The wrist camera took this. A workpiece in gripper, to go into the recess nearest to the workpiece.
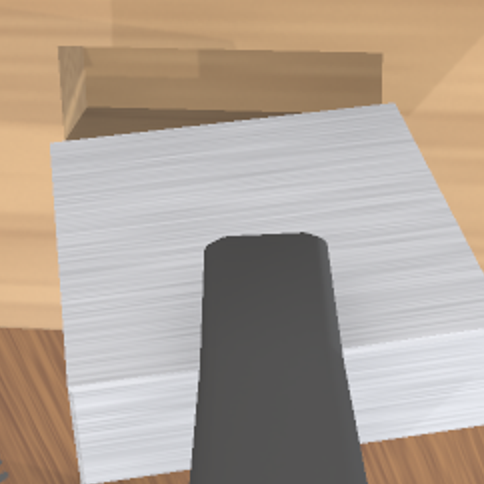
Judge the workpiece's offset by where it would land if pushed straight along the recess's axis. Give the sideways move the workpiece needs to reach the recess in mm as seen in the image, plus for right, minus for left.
-4 mm
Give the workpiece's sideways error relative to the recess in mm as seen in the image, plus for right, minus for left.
+4 mm
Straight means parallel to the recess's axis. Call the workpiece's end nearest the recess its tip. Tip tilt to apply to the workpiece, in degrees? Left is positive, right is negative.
-19°
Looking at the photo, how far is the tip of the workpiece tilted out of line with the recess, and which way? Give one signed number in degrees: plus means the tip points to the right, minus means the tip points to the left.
-19°
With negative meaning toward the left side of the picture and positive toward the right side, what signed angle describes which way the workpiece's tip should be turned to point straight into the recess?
+19°
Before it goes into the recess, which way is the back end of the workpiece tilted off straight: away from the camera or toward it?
The back end is tilted 4° away from the camera.
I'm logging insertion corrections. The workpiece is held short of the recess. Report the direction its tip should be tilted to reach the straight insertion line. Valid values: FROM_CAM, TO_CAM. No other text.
FROM_CAM
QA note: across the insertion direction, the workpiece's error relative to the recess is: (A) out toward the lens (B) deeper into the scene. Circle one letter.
B
